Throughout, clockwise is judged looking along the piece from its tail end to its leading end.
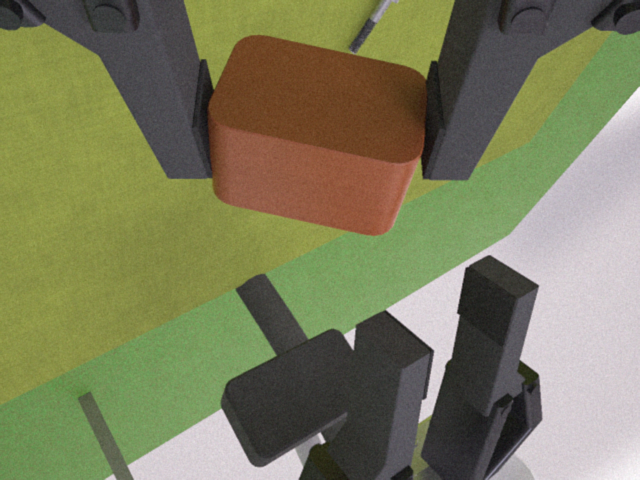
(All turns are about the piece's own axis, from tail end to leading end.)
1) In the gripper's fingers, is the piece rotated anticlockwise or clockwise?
clockwise

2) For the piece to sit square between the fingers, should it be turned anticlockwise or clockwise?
anticlockwise
